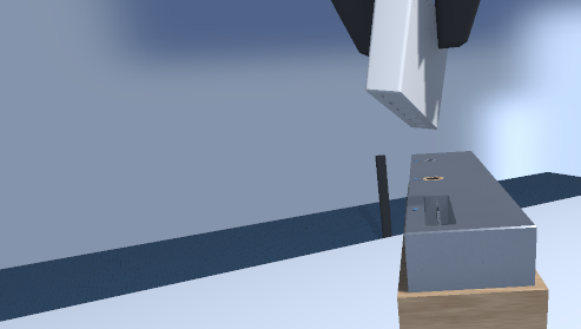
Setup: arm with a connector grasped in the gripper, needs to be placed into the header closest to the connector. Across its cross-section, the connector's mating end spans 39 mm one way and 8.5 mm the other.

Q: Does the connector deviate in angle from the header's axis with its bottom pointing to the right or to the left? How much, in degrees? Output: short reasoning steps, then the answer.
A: Bottom at (406,112)
20 mm back along its center line: (416,30)
If it were straight, that would be at (400,25)
The difference has a component of 14.9 px to the right
At about 4.04 px/mm, that's 14.9 / 4.04 = 3.7 mm
Its top leans asin(3.7 / 20) = 11° that way, so its bottom points to the left
=> left, 11°
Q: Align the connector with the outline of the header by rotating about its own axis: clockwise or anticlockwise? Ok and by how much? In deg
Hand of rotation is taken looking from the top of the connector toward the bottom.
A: anticlockwise, 15°
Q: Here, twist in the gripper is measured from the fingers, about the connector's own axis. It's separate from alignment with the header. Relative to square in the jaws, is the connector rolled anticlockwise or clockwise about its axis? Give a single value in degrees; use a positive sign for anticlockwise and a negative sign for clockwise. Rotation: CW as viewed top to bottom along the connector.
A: -10
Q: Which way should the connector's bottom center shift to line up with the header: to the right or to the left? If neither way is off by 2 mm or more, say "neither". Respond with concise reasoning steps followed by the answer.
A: Bottom at (406,112), header at (438,208)
Gap along the axis ≈ 29.4 mm
Pushed straight in, it lands at (413,223)
Its miss has a component of 25.5 px to the left
Scale that way ≈ 3.36 px/mm
Offset = 25.5 / 3.36 = 7.6 mm
=> right
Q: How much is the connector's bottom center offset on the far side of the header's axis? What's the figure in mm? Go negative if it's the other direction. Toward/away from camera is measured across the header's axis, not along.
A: -16.0
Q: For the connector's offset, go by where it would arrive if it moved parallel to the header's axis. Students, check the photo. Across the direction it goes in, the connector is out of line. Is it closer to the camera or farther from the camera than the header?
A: Closer
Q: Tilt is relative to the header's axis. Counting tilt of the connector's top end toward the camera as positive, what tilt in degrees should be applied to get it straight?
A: 14°
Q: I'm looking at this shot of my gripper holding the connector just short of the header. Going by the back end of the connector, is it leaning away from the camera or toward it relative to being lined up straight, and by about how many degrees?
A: Away from the camera, 14°
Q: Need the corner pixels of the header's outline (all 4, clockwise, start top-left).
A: (423,196), (448,195), (457,224), (425,226)
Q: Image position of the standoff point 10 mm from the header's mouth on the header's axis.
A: (436,176)
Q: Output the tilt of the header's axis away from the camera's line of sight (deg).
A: 77°
